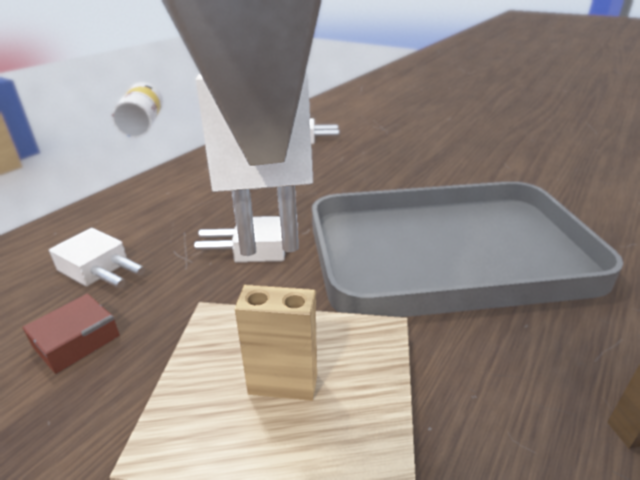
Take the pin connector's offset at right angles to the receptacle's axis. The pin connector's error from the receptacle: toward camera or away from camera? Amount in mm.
Toward camera, 3.5 mm.

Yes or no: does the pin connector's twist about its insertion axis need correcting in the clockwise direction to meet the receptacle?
Yes

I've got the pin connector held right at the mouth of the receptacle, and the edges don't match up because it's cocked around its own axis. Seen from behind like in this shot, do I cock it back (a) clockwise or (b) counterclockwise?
a

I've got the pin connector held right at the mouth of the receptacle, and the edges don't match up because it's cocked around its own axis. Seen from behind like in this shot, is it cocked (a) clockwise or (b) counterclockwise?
b

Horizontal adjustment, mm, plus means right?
0.7 mm

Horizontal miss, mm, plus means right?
-0.7 mm

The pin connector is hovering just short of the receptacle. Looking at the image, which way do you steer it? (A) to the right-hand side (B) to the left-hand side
A

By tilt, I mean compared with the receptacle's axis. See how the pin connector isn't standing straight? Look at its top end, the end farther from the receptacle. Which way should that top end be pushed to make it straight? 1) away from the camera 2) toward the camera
2

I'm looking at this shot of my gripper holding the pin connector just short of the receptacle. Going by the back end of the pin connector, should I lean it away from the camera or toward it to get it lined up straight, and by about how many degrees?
Toward the camera, 6°
